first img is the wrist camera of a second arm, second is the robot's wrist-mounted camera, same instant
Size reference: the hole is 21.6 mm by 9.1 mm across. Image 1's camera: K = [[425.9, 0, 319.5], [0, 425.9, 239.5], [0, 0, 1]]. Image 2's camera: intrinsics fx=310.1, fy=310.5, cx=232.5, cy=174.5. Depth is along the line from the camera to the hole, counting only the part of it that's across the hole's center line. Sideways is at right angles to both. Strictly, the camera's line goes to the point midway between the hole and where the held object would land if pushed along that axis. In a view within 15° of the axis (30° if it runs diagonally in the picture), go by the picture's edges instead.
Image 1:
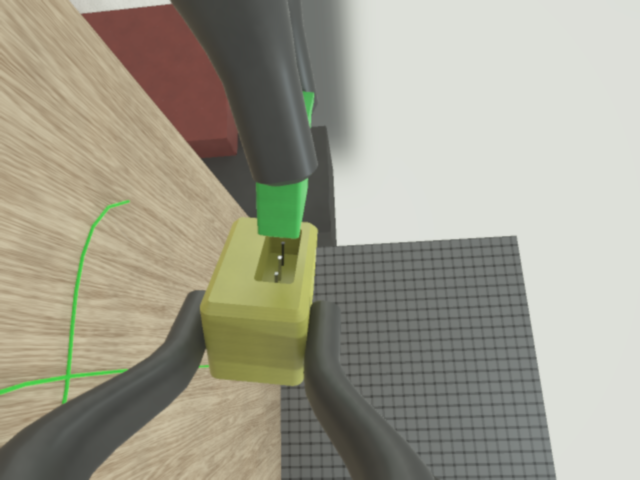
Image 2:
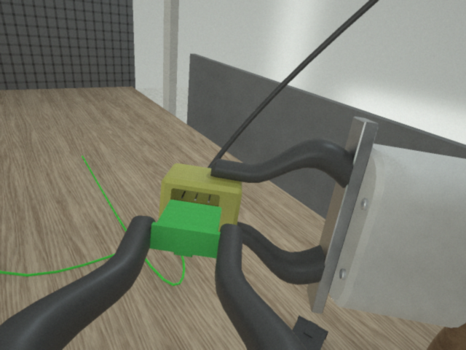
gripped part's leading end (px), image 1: (284, 209)
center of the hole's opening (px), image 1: (279, 252)
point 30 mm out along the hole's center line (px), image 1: (280, 137)
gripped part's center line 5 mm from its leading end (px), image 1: (284, 190)
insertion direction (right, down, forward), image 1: [-0.06, 0.80, 0.60]
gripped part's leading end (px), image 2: (194, 212)
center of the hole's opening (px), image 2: (194, 201)
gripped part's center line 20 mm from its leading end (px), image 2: (185, 237)
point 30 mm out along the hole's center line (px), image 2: (182, 234)
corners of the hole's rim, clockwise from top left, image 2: (171, 187), (220, 195), (217, 214), (169, 206)
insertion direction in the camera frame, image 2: [0.03, -0.31, 0.95]
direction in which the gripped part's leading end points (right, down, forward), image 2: [0.03, -0.31, 0.95]
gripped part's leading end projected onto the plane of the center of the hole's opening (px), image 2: (199, 199)
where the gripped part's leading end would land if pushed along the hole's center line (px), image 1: (283, 258)
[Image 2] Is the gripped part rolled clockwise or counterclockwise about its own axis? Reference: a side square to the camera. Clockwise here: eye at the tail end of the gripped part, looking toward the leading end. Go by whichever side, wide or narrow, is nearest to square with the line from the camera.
counterclockwise
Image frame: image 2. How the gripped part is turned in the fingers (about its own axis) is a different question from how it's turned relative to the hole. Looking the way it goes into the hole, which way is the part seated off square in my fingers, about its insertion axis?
Clockwise
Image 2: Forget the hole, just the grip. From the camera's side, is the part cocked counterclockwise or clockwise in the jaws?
clockwise
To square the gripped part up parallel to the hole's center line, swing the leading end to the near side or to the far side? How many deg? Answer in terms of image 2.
0 deg
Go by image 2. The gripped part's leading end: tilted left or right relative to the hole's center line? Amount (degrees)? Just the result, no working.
0 deg
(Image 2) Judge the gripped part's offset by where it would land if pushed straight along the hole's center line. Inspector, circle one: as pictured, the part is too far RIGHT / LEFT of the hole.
Right
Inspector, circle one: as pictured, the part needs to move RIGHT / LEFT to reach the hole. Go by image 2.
Left
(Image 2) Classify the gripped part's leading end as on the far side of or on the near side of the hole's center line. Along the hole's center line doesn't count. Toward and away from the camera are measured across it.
near side
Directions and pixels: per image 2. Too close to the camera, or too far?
Too close.
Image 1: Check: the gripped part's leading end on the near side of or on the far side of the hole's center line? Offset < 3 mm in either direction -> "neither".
neither
